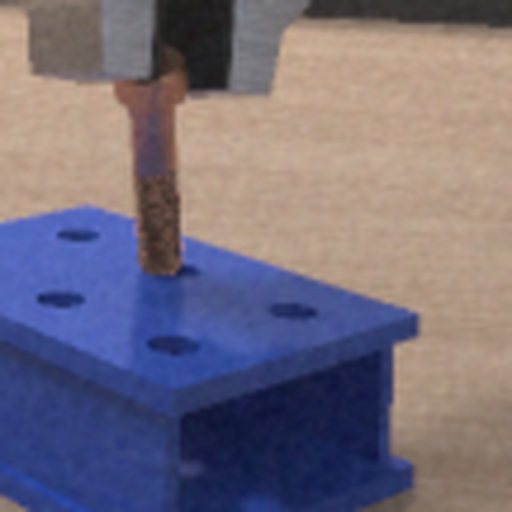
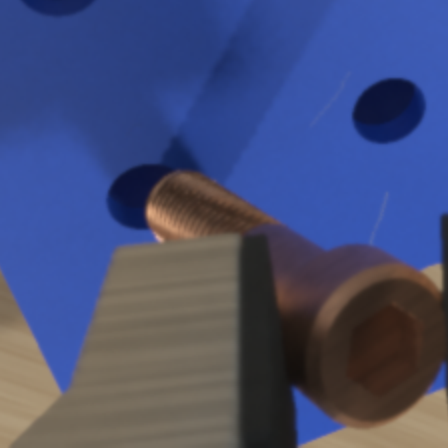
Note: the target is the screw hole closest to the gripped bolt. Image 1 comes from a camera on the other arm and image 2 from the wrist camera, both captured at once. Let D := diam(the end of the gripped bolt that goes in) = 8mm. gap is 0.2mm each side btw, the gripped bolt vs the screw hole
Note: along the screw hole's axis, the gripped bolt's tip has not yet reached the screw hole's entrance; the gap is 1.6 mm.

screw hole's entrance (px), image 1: (177, 270)
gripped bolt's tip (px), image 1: (160, 262)
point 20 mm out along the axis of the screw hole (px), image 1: (181, 158)
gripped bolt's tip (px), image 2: (181, 206)
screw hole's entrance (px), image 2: (147, 197)
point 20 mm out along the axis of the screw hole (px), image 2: (170, 326)
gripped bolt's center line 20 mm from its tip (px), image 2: (261, 262)
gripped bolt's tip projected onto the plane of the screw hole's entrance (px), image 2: (179, 197)
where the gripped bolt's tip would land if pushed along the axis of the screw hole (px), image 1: (159, 271)
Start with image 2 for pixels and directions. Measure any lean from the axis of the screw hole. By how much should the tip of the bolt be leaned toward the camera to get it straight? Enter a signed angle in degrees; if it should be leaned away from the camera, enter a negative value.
16.7°
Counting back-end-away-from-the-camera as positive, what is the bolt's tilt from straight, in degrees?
-16.7 degrees
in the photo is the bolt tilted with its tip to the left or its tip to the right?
left
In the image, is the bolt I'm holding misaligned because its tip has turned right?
No
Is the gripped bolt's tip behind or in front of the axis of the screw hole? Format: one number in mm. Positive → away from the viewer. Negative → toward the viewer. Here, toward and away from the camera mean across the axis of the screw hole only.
0.9
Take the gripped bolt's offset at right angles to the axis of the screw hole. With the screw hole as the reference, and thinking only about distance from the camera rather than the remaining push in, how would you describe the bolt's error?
Further from the camera than the target
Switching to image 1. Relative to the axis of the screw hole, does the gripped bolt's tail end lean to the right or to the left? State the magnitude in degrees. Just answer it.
3.7 deg left
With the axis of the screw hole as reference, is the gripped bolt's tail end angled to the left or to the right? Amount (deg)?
3.7 deg left
